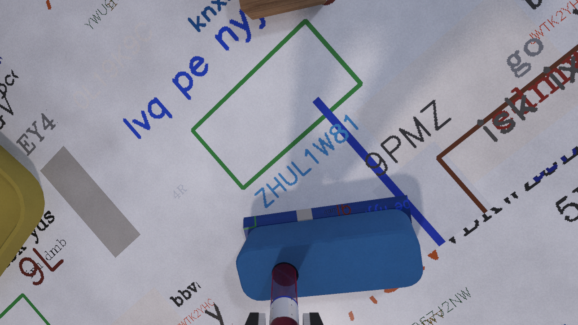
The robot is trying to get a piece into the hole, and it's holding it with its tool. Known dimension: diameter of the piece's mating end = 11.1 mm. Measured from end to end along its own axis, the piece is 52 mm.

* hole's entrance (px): [285, 274]

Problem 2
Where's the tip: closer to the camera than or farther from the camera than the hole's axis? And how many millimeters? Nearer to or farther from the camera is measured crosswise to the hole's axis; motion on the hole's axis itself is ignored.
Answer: closer, 1 mm
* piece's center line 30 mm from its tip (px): [284, 315]

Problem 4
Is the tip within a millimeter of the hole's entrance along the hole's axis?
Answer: yes
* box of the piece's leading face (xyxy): [273, 263, 295, 283]
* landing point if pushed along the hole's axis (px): [284, 272]

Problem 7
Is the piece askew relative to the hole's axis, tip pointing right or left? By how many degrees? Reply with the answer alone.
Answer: left, 8°

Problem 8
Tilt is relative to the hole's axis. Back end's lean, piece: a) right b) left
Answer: a
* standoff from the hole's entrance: 1 mm
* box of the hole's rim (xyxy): [271, 262, 298, 286]
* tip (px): [284, 273]

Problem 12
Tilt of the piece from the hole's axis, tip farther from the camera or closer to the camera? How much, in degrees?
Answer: farther, 2°

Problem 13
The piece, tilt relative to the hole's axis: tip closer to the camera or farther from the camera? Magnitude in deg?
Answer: farther, 2°
